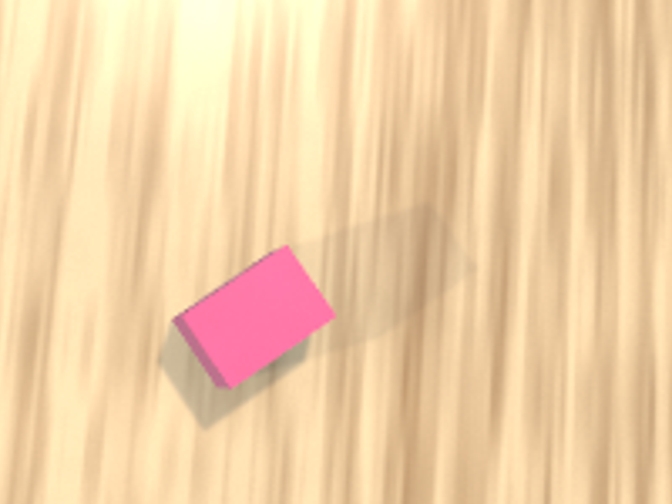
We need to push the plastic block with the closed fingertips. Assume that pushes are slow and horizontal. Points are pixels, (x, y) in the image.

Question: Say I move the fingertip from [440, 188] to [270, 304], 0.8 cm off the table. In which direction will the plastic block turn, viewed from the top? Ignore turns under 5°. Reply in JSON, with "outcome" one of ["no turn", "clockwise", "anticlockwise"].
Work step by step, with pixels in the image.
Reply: In the image, it goes mostly left.
The center of mass is at [251, 317].
The push's line passes through the center of mass.
Pushing left, through the center of mass, slides it with almost no turn.
Answer: {"outcome": "no turn"}
